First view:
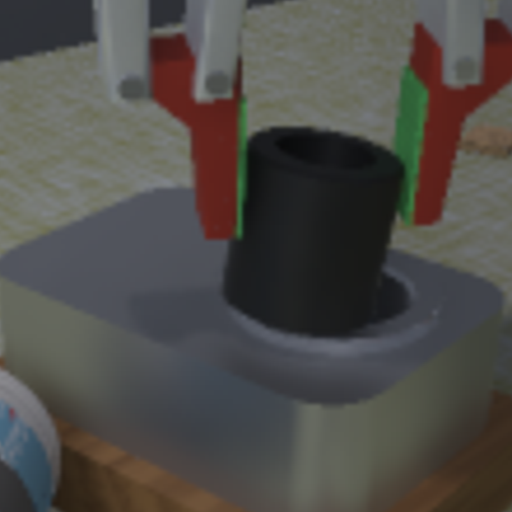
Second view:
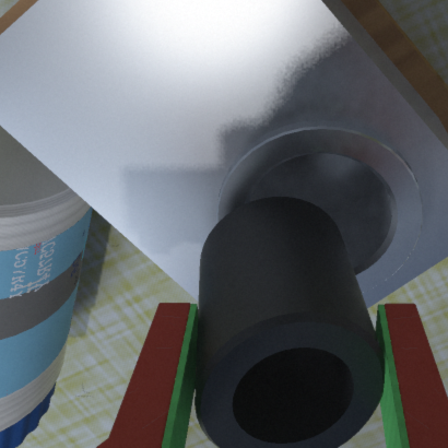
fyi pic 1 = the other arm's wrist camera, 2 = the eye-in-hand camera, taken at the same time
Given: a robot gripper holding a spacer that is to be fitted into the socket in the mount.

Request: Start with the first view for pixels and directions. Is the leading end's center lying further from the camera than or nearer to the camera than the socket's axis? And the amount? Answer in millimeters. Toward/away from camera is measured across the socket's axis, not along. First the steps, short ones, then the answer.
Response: The first view: leading end at (297, 299), socket at (334, 289)
The second view: leading end at (273, 259), socket at (320, 220)
Let g be the gap along the axis, d the offset away from the first view's camera, and s the offset to the right in the first view
s ≈ -7.6 mm
In the first view it looks -2.5 mm out along the axis: 0.9 g + 0.44 d + 0.01 s = -2.5
In the second view it looks 7.3 mm out along the axis: 0.62 g - 0.74 d + 0.27 s = 7.3
Solving: g = 2.5 mm, d = -10.6 mm
Answer: nearer, 10.6 mm
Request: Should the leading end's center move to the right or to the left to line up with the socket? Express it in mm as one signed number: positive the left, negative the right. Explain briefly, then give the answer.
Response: Leading end at (297, 299), socket at (334, 289)
Gap along the axis ≈ 2.5 mm
Pushed straight in, it lands at (296, 310)
Its miss has a component of 36.6 px to the left
Scale that way ≈ 4.85 px/mm
Offset = 36.6 / 4.85 = 7.5 mm
Answer: -7.5
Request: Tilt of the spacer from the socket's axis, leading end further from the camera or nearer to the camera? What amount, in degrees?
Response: nearer, 4 degrees
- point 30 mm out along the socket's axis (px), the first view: (343, 151)
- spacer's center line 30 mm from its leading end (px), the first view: (324, 156)
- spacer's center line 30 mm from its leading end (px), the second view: (293, 390)
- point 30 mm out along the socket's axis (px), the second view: (329, 342)
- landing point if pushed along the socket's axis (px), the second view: (273, 251)
